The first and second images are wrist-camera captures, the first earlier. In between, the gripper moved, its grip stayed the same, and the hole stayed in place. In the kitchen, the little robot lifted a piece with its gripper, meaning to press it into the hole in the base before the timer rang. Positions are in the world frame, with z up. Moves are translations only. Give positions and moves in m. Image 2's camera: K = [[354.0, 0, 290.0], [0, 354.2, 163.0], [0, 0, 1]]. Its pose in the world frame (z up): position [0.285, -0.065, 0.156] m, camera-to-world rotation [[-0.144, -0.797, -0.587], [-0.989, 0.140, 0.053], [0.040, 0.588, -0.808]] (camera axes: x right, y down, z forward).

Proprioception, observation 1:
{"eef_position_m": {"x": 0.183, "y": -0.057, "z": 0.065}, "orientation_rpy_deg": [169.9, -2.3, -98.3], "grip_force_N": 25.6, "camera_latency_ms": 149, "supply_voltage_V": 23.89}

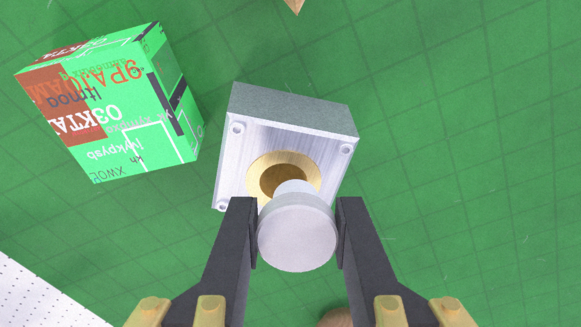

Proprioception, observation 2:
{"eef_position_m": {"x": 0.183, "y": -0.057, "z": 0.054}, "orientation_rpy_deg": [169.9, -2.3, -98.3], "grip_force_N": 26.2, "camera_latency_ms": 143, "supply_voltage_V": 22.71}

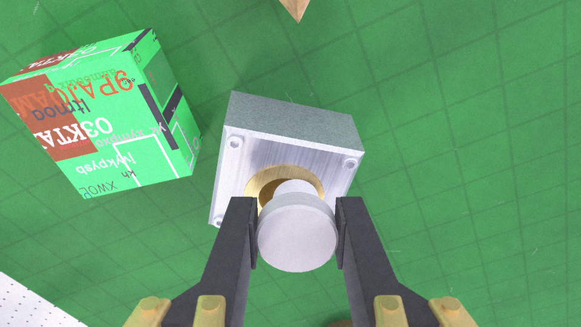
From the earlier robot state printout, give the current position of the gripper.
{"x": 0.183, "y": -0.057, "z": 0.054}
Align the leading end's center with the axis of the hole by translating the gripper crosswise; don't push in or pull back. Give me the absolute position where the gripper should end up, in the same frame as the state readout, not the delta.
{"x": 0.183, "y": -0.052, "z": 0.054}
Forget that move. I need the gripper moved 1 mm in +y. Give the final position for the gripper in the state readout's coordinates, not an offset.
{"x": 0.183, "y": -0.056, "z": 0.054}
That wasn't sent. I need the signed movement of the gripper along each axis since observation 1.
{"x": 0.000, "y": 0.000, "z": -0.011}
